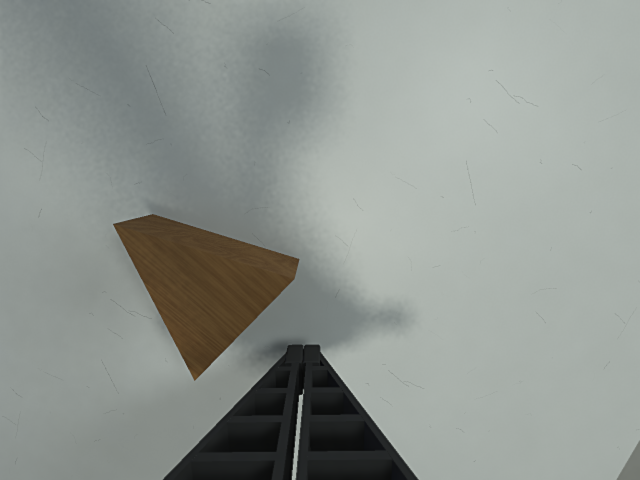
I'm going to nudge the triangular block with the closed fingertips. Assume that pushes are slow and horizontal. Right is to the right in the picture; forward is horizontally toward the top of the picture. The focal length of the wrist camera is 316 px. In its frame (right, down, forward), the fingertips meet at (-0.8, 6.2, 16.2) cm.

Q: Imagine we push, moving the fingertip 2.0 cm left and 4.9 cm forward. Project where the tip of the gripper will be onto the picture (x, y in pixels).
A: (260, 269)

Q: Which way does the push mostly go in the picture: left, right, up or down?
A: up

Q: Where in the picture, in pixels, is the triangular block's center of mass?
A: (213, 284)

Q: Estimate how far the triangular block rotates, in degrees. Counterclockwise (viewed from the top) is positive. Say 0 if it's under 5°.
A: 35
